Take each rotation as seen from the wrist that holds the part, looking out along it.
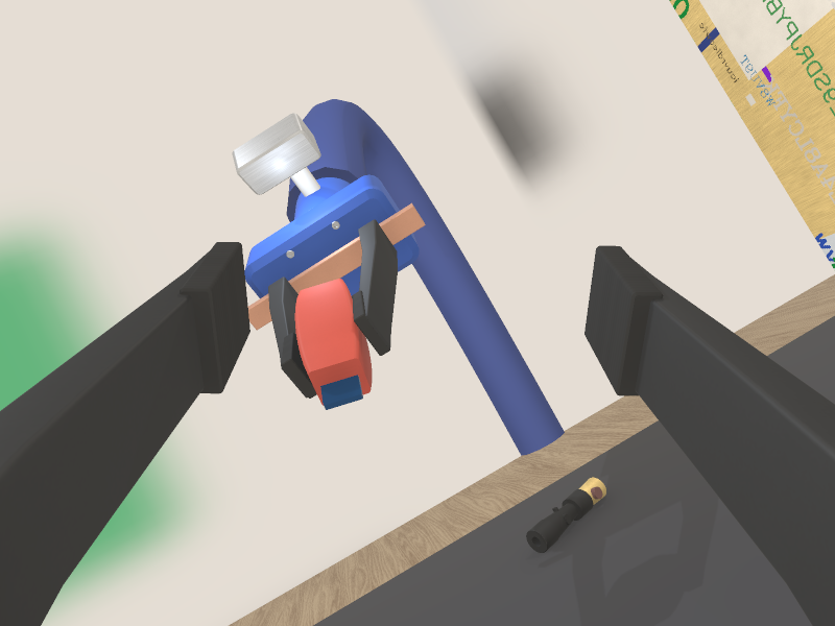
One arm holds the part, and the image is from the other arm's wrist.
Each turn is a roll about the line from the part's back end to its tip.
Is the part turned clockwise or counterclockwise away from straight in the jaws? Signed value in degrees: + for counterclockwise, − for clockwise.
16.2
